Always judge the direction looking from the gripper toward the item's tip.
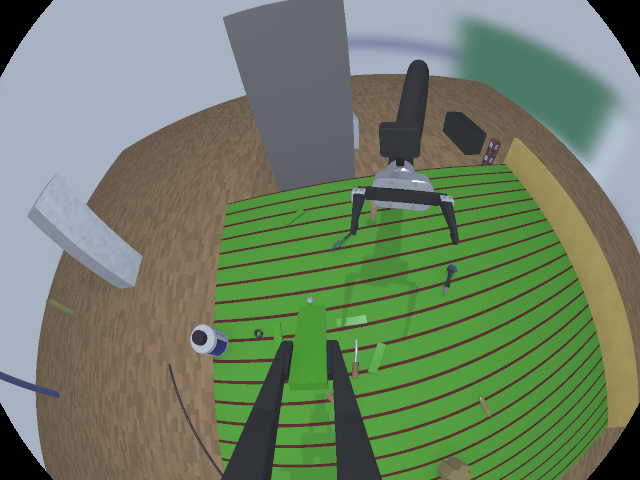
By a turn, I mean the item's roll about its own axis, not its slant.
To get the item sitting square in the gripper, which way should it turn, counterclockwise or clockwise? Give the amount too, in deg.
5° clockwise
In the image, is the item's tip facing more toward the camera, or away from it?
away
